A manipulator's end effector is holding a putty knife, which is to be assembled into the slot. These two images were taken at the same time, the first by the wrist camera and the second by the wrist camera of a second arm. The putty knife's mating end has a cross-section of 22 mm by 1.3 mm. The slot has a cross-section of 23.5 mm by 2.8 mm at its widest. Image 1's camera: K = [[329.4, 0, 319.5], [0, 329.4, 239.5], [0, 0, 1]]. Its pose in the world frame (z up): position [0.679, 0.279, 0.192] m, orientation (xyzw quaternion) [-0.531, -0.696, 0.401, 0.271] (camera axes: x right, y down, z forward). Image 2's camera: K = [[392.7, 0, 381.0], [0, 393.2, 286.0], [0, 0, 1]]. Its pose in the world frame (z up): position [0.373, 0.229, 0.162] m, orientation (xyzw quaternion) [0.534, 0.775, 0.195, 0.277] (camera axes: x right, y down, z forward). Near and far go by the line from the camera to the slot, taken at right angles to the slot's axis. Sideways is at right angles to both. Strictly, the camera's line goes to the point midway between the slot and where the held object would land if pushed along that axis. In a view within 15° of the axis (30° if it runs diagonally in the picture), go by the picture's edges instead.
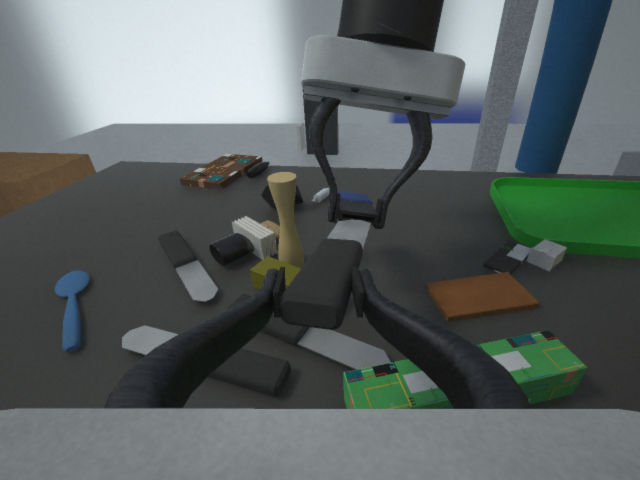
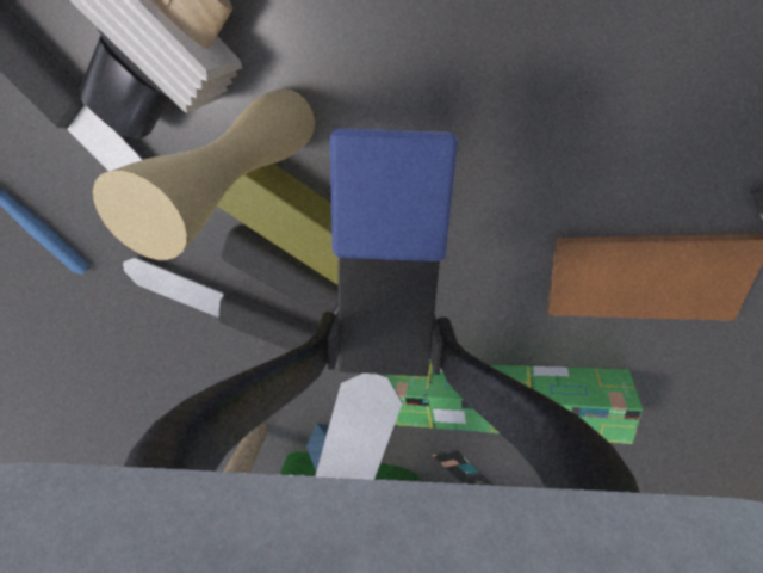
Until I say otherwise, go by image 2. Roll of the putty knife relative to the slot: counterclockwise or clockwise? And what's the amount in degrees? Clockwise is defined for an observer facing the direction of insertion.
counterclockwise, 8 degrees

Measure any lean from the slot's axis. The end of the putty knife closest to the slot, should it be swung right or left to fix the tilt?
It should be swung left.

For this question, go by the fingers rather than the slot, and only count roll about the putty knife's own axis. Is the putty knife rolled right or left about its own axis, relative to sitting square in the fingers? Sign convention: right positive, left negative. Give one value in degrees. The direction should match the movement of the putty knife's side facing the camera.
0

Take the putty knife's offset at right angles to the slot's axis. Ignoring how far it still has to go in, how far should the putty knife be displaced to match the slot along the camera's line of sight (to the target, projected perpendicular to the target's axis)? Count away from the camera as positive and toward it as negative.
-1.1 mm

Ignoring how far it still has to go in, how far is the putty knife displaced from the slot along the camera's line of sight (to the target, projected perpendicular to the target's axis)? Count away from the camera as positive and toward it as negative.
+1.1 mm

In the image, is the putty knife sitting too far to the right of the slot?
No

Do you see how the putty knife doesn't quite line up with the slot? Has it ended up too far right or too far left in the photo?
It's ended up too far left.
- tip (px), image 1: [355, 220]
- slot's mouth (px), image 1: [358, 217]
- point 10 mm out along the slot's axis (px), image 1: [360, 221]
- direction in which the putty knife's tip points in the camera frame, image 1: [0.22, -0.29, 0.93]
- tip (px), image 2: [377, 374]
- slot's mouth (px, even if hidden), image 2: [384, 367]
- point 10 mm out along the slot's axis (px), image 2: [383, 391]
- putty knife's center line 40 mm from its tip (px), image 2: [351, 456]
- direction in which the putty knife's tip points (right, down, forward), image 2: [0.26, -0.87, -0.42]
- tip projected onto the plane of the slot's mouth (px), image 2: [377, 365]
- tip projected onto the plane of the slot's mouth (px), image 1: [355, 218]
